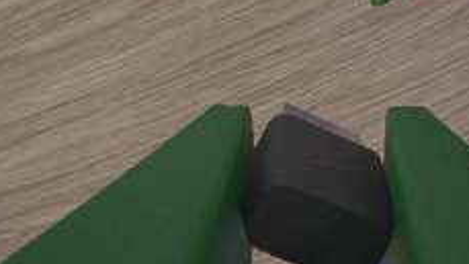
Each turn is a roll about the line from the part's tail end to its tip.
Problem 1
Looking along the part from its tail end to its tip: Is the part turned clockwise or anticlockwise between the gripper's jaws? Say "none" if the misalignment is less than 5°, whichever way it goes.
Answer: clockwise

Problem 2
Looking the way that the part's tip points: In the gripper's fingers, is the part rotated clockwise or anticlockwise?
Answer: clockwise
